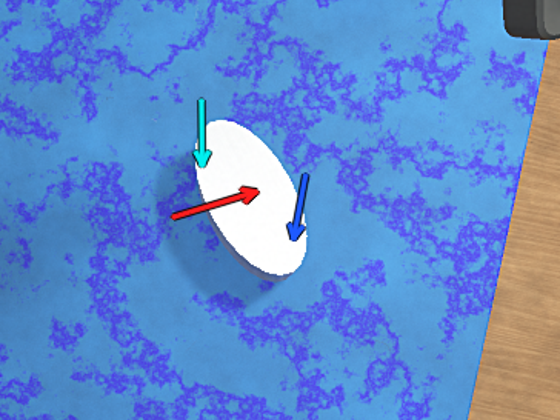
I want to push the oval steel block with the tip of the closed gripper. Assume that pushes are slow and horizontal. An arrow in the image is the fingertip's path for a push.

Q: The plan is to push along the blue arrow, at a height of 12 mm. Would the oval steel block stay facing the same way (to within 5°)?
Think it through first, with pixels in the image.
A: The push goes from (305, 175) to (293, 238).
In the image, it goes mostly down.
The center of mass is at (249, 204).
The push's line passes right of the center of mass.
Pushing down, right of the center of mass, turns it clockwise.
Answer: No.
